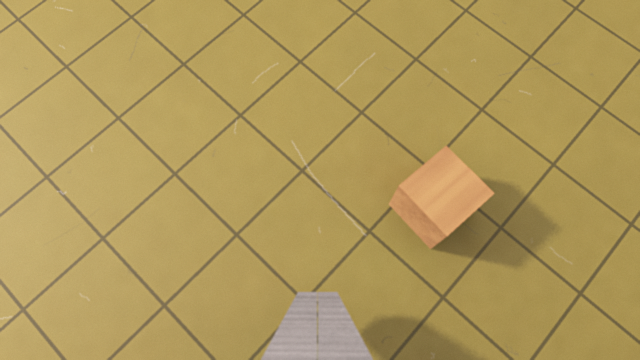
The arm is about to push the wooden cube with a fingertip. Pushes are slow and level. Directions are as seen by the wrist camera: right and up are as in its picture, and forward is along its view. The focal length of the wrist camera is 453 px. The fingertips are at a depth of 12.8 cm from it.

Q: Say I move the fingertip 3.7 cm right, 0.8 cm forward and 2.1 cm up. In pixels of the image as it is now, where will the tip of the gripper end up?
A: (441, 225)

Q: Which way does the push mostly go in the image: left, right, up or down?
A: right

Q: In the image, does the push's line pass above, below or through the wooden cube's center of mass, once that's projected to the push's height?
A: Below it

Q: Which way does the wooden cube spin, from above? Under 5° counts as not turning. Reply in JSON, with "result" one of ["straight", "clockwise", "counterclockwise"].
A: {"result": "counterclockwise"}

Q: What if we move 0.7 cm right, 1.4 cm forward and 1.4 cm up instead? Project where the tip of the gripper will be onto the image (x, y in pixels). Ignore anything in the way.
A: (339, 245)
